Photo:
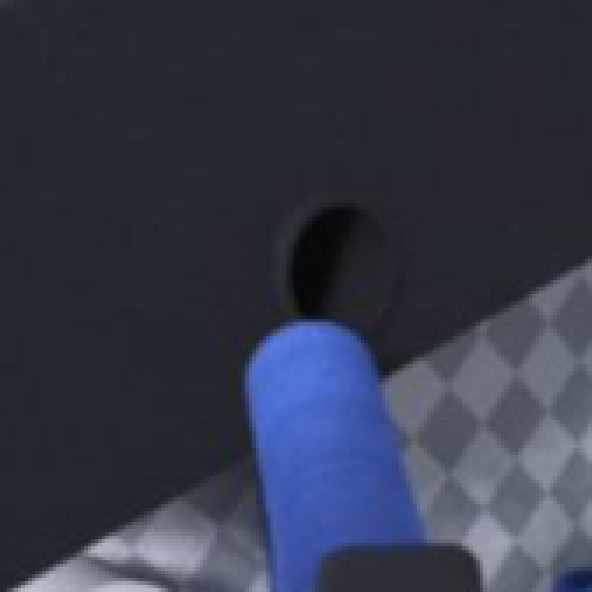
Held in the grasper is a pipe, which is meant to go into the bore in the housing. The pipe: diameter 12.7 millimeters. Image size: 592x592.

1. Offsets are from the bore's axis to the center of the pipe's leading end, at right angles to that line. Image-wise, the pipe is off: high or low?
Low
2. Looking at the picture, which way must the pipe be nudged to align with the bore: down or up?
Up
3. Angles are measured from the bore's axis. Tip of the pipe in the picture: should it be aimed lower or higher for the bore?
lower
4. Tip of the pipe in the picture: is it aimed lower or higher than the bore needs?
higher
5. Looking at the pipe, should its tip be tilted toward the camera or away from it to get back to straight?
toward
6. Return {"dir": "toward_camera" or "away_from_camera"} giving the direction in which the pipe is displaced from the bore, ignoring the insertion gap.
{"dir": "toward_camera"}
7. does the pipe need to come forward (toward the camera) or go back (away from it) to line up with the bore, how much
back, 7.6 mm
